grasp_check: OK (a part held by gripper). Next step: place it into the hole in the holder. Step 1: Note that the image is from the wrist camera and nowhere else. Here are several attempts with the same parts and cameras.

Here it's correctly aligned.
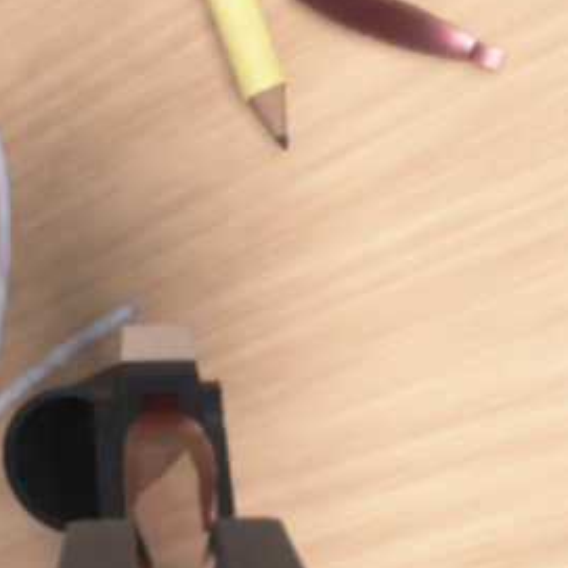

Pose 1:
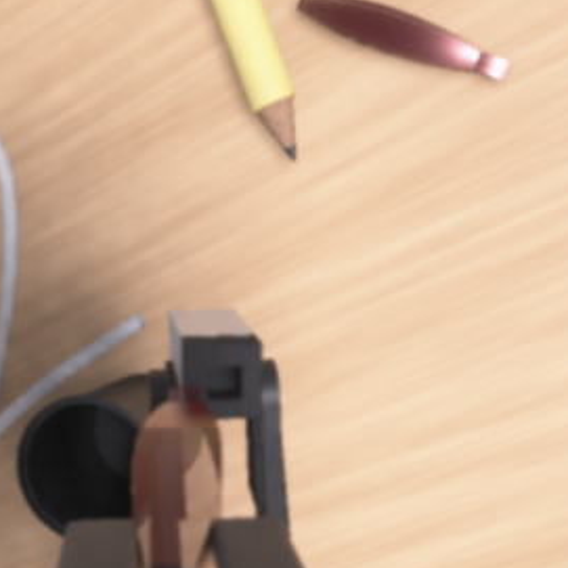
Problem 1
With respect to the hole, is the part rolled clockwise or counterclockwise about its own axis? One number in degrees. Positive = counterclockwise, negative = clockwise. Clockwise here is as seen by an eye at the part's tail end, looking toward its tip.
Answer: 0.0

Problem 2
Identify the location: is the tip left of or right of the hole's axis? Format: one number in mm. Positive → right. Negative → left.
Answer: -5.7

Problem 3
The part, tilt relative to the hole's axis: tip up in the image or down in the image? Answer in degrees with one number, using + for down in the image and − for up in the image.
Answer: -4.3

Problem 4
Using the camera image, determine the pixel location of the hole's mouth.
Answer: [224, 383]

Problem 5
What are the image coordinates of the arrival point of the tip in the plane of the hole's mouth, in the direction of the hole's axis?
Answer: [185, 399]

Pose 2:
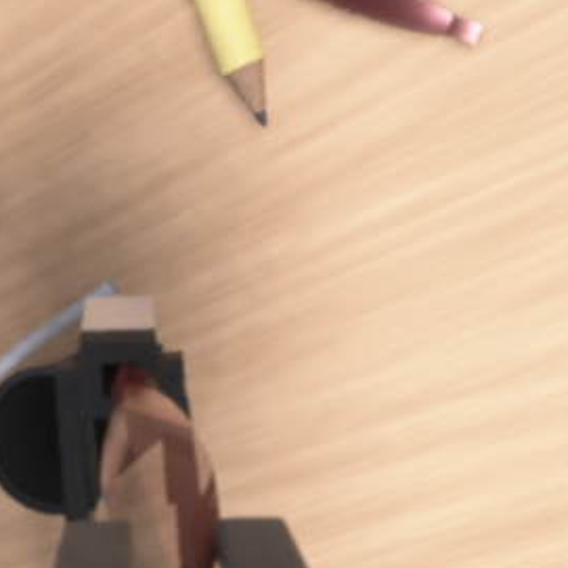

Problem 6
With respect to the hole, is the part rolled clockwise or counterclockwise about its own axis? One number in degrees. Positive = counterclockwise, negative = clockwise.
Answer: -21.3

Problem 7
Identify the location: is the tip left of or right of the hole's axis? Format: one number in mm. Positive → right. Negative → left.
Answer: 1.9

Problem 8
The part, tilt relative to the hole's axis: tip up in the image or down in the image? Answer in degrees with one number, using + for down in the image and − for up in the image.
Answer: -4.8

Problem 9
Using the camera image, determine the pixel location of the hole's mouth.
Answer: [118, 379]

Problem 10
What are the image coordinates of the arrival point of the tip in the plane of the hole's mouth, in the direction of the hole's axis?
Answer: [132, 379]

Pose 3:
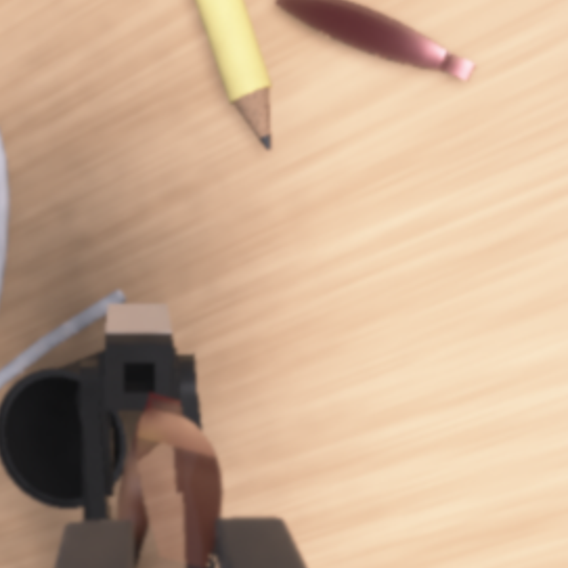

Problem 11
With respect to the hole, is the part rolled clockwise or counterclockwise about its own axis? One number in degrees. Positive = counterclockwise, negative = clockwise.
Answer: -15.2

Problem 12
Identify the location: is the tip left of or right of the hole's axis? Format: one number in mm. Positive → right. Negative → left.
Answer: 3.0

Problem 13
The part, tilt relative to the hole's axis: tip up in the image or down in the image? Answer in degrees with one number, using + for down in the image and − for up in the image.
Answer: 0.0

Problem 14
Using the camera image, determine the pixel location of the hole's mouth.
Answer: [139, 377]

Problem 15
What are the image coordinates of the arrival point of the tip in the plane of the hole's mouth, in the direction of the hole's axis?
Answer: [157, 377]

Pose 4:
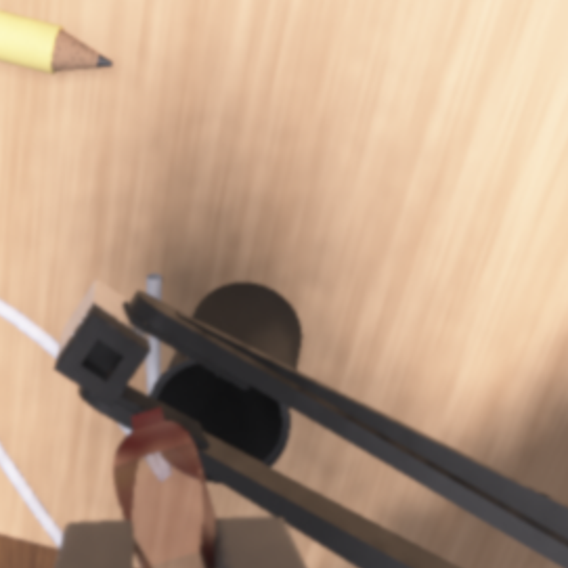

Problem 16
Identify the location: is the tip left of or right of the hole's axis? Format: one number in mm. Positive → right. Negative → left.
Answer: 7.4

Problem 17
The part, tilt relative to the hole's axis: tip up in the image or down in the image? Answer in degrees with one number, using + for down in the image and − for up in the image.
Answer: 1.8

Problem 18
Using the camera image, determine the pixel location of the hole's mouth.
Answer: [102, 360]

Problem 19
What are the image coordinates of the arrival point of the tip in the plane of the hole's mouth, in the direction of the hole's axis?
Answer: [147, 398]

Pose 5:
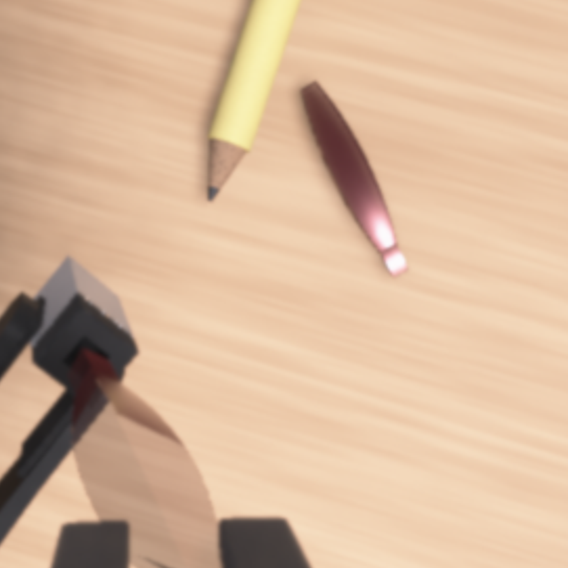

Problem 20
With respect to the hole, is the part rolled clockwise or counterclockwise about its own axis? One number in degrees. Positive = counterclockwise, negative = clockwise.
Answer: 10.3

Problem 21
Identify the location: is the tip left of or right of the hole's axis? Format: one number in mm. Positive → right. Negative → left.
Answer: 0.0

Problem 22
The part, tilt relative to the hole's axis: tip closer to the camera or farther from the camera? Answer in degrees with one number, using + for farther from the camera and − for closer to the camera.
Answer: -5.2

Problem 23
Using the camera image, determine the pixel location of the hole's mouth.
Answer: [86, 358]

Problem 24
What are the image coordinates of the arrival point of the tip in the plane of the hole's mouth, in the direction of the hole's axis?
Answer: [86, 359]

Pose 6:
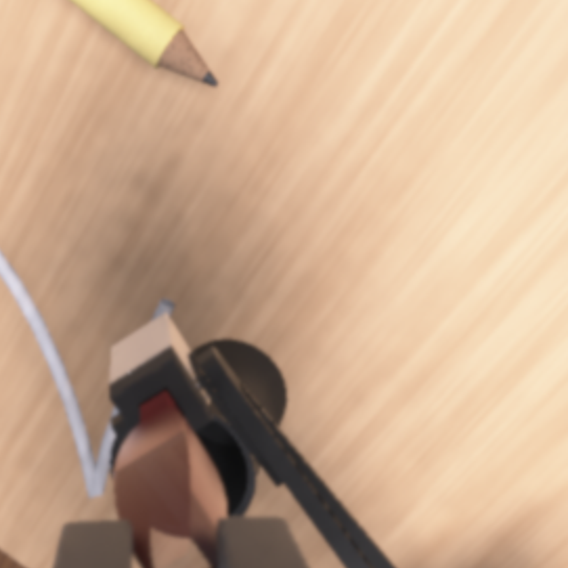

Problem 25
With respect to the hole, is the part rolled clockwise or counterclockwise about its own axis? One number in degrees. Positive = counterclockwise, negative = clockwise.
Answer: 0.0

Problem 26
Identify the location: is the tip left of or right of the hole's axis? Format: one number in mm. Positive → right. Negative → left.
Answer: 0.0

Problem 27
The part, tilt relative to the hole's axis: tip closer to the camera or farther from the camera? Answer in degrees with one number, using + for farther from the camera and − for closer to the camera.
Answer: -0.1

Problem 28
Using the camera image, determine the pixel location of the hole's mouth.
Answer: [161, 409]

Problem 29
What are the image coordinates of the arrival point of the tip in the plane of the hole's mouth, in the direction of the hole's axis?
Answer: [161, 409]

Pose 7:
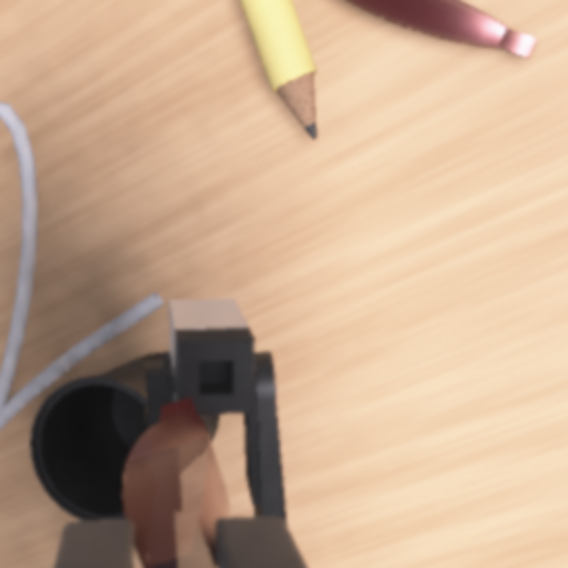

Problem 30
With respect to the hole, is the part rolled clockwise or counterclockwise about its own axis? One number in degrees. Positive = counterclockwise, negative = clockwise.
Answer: 18.1

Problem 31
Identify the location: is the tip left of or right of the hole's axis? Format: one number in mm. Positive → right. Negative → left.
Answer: -6.3

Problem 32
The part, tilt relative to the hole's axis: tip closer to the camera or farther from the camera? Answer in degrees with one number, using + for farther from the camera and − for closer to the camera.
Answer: 0.9

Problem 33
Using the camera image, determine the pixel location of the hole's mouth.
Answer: [216, 378]

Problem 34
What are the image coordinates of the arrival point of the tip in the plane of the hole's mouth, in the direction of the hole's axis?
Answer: [181, 414]
